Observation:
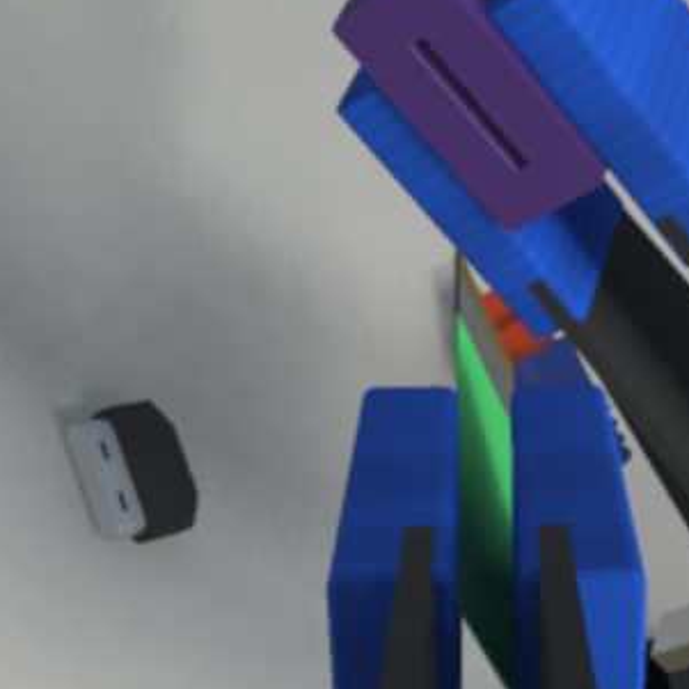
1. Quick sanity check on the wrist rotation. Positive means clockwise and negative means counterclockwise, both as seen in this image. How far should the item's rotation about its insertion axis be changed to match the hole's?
-22°

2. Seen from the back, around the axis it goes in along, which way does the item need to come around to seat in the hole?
Counterclockwise

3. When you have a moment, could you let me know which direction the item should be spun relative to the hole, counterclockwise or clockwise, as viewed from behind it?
Counterclockwise

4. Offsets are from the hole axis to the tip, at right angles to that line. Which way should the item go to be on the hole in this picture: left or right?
left

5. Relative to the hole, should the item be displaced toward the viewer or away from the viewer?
Toward the viewer

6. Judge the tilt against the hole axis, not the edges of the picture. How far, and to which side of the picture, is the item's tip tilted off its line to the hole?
14° to the left

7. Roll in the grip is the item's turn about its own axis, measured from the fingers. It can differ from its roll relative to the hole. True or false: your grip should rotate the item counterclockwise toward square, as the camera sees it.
False
